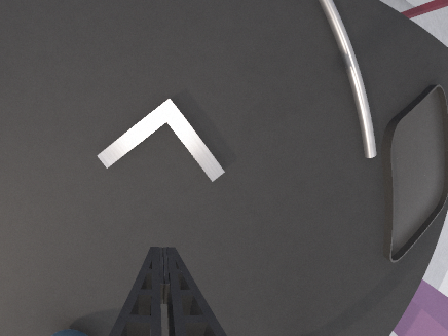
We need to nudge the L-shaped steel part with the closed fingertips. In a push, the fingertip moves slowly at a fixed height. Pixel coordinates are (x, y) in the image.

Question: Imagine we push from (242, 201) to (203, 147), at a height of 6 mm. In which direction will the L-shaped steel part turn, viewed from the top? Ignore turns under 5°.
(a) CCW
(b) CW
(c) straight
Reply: a
